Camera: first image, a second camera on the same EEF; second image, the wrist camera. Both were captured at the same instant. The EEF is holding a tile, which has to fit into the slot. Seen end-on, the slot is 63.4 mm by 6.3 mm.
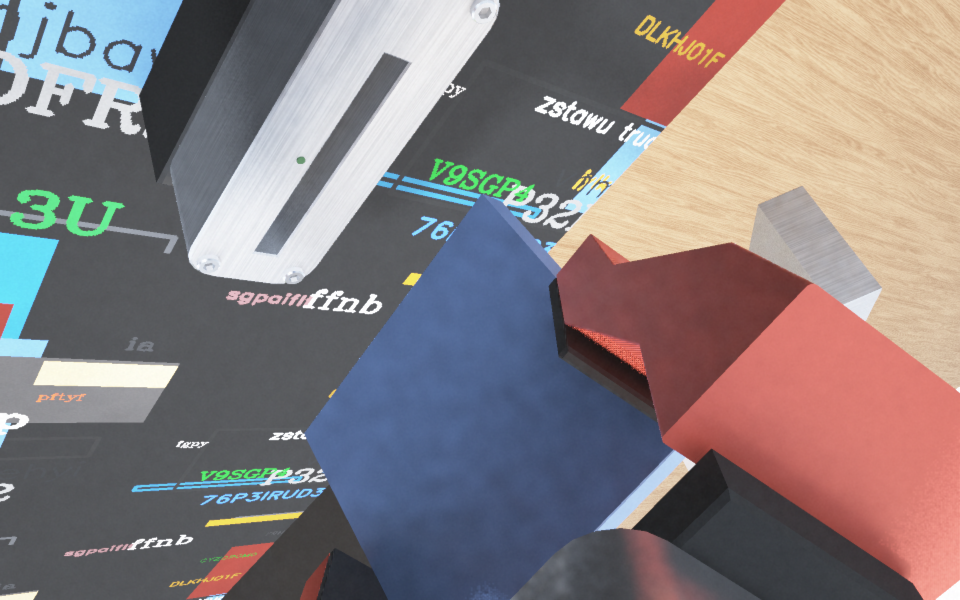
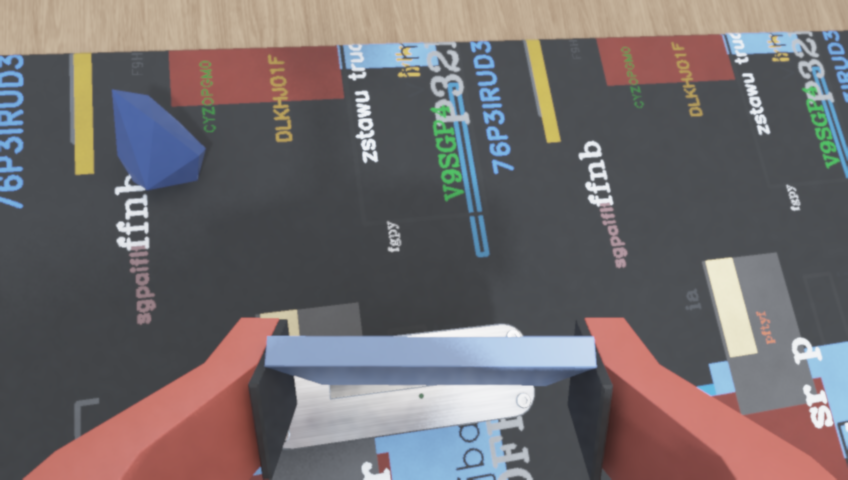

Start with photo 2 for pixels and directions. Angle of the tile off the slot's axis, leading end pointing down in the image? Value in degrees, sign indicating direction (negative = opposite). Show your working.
Leading end at (433, 375)
50 mm back along its center line: (430, 355)
If it were straight, that would be at (481, 365)
The difference has a component of 9.5 px up in the image
At about 5.02 px/mm, that's 9.5 / 5.02 = 1.9 mm
Its tail end leans asin(1.9 / 50) = 2° that way, so its leading end points down in the image
Answer: 2
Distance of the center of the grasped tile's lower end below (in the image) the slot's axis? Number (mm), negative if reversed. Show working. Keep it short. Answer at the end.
Leading end at (433, 375), slot at (419, 377)
Gap along the axis ≈ 48.4 mm
Pushed straight in, it lands at (406, 380)
Its miss has a component of 2.6 px down in the image
Scale that way ≈ 2.86 px/mm
Offset = 2.6 / 2.86 = 0.9 mm
Answer: 0.9
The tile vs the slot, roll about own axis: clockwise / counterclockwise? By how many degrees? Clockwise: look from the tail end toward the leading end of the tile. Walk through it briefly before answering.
Across its leading end, its midline runs from (322, 374) to (545, 375)
Matched to the slot, that would run from (322, 390) to (543, 359)
So it's rolled about 8° clockwise
Answer: 8° clockwise
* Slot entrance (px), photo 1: (325, 165)
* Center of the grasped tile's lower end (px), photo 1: (397, 323)
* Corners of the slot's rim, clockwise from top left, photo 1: (384, 54), (409, 63), (277, 256), (254, 252)
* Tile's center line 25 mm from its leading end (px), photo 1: (459, 417)
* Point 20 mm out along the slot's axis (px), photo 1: (348, 230)
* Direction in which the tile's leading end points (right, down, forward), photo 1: [-0.50, -0.65, 0.57]
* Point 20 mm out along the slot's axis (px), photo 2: (429, 375)
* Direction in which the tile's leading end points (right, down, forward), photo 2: [0.03, 0.29, 0.96]
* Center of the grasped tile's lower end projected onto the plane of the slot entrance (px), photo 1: (333, 151)
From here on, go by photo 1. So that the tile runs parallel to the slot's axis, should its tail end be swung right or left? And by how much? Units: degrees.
11° left
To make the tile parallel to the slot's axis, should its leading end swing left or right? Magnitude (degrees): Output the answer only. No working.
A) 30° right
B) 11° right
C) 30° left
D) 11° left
B
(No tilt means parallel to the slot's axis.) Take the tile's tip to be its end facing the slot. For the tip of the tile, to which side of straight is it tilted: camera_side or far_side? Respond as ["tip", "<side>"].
["tip", "far_side"]
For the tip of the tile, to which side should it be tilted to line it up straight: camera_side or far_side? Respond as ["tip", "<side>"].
["tip", "camera_side"]
